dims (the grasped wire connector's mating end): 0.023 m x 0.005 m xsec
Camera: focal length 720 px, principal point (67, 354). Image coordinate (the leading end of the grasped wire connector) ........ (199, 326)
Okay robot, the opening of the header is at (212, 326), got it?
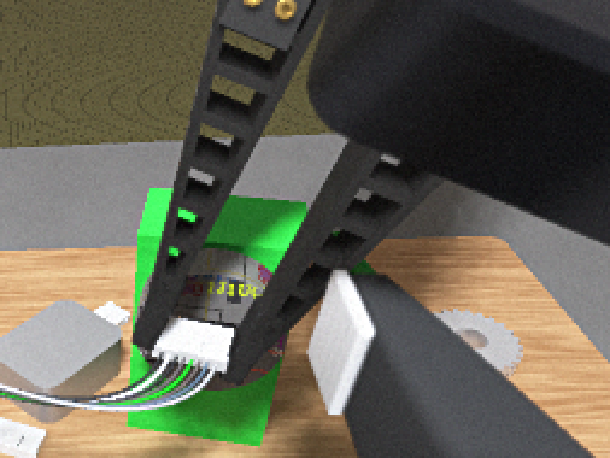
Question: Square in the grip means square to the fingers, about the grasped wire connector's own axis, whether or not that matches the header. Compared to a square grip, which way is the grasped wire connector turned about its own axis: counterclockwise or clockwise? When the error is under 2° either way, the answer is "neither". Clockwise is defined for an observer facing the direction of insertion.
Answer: counterclockwise

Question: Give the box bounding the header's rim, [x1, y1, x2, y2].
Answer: [178, 317, 247, 336]

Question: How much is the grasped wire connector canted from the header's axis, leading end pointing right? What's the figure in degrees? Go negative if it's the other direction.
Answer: 9

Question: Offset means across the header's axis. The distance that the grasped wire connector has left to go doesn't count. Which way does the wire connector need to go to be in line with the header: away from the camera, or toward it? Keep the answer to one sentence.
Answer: It needs to go away from the camera.

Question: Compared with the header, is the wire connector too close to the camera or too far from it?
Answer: Too close

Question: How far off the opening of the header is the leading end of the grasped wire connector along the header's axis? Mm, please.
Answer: 14 mm

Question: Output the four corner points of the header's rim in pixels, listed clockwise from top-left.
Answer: (180, 317), (247, 325), (245, 336), (178, 328)

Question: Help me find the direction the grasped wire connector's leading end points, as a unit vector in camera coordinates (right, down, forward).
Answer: [0.36, -0.75, 0.56]

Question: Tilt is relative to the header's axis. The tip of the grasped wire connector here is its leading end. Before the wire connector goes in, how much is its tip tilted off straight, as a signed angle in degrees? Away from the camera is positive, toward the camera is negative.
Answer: -10°

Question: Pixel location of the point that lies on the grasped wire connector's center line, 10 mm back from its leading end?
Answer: (191, 349)
